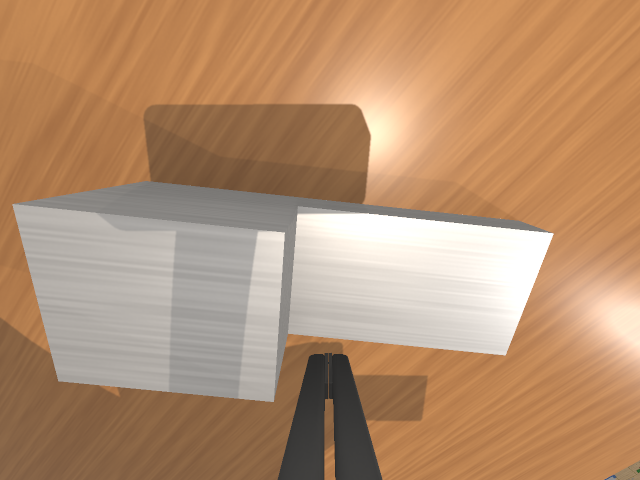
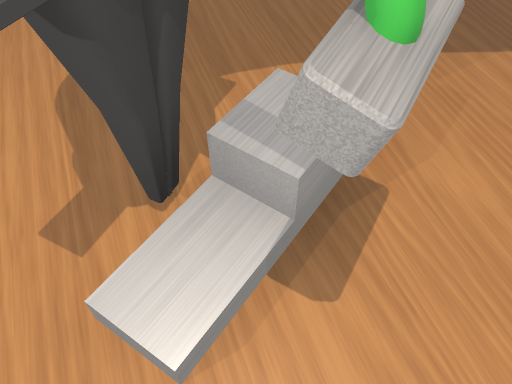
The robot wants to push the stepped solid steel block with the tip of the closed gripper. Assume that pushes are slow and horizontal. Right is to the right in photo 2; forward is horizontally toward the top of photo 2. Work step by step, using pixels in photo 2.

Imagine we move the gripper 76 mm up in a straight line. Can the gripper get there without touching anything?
Path of the gripper's tip: (164, 191) to (131, 62)
Height above the table: 8 mm to 85 mm
Nothing is in the way.
Answer: Yes
